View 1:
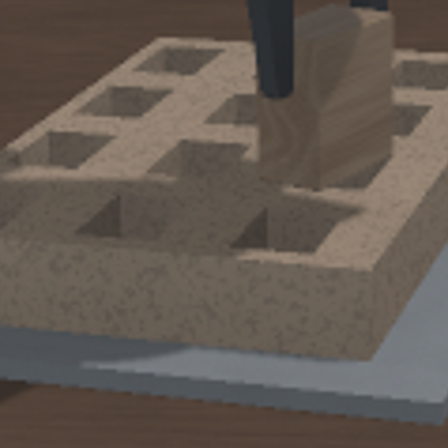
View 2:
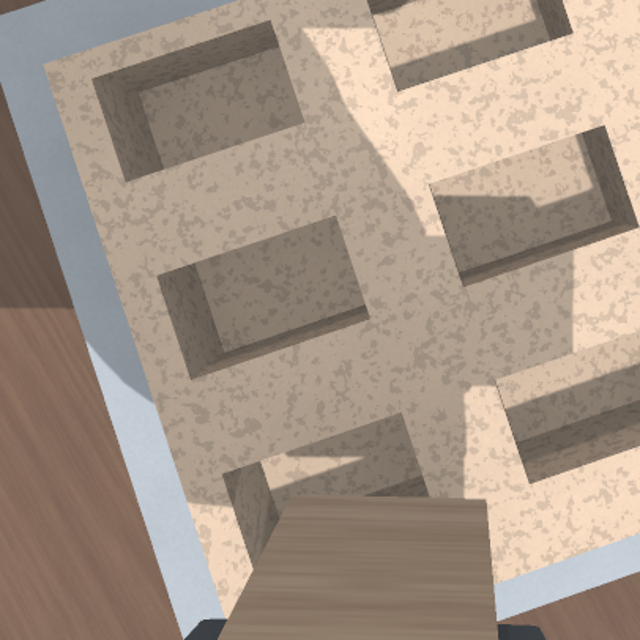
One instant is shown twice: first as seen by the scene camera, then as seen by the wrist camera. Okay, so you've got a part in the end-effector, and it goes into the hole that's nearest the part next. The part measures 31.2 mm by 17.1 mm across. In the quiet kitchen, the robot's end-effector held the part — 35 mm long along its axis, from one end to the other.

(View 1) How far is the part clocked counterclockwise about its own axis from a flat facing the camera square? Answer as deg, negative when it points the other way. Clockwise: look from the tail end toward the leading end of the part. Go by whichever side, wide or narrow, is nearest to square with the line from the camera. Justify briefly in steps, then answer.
Across its leading end, its midline runs from (298, 163) to (355, 174)
Square to the camera, that would run from (292, 169) to (360, 168)
So it's rolled about 33° clockwise
Final answer: -33
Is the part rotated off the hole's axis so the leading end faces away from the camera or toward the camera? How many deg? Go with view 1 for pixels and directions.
2 deg away
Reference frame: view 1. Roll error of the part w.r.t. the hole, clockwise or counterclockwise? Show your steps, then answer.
Across its leading end, its midline runs from (298, 163) to (355, 174)
Matched to the hole, that would run from (293, 166) to (360, 171)
So it's rolled about 19° clockwise
Final answer: Clockwise
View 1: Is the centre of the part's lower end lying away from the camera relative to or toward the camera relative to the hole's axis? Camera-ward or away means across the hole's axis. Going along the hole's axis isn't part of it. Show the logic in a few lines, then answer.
View 1: leading end at (326, 169), hole at (289, 229)
View 2: leading end at (388, 548), hole at (329, 495)
Let g be the gap along the axis, d the offset away from view 1's camera, and s the offset to the right in view 1
s ≈ 8.6 mm
In view 1 it looks 13.9 mm out along the axis: 0.95 g + 0.3 d = 13.9
In view 2 it looks 4.5 mm out along the axis: 0.44 g - 0.7 d + 0.56 s = 4.5
Solving: g = 12.1 mm, d = 8.1 mm
Final answer: Away
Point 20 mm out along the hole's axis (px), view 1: (289, 145)
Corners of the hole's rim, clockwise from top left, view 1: (267, 205), (347, 211), (313, 254), (228, 247)
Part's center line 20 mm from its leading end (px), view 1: (325, 86)
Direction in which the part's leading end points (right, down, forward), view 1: [0.03, 0.97, 0.25]
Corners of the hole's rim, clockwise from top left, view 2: (221, 474), (401, 412), (436, 516), (256, 579)
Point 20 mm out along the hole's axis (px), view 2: (308, 557)
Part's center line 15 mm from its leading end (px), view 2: (377, 608)
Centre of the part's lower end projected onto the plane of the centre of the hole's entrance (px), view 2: (393, 511)
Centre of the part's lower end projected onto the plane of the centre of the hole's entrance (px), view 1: (326, 218)
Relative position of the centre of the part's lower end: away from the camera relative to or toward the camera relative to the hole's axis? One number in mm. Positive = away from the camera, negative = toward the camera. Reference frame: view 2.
0.3
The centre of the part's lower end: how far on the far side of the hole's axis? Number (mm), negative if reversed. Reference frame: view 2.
0.3
